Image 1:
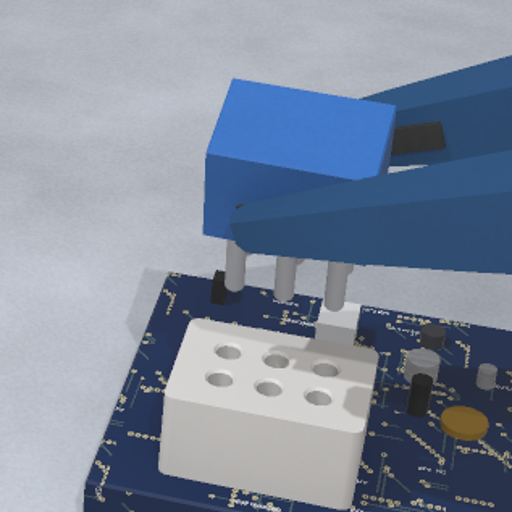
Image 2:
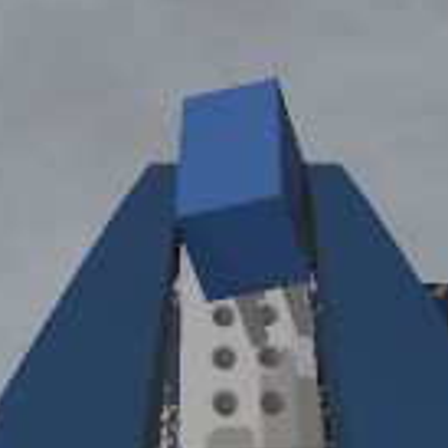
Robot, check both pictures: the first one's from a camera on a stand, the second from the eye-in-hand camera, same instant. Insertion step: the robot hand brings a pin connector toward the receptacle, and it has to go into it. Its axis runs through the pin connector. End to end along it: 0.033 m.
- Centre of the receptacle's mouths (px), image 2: (247,355)
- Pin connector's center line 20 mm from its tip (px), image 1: (296,189)
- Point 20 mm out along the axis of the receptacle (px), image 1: (286,270)
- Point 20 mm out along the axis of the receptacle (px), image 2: (247,269)
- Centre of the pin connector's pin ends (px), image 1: (289,276)
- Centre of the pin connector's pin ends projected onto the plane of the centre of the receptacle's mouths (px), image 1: (279,353)
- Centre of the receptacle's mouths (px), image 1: (273,373)
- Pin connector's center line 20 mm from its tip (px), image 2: (249,201)
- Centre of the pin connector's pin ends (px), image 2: (280,289)
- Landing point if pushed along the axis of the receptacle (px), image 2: (279,355)

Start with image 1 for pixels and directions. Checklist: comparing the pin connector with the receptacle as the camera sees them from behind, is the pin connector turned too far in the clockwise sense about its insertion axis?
Yes

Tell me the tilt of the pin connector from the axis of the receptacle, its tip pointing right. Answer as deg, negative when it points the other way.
1
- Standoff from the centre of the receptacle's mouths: 15.4 mm

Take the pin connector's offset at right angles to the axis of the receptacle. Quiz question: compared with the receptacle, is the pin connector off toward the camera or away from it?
Away from it

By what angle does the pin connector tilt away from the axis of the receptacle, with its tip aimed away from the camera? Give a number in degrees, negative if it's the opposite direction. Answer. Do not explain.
15

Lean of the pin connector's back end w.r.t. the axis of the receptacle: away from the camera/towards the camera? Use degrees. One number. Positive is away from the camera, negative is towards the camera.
-15

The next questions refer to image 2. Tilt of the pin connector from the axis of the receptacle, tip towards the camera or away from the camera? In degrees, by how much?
1 degree away
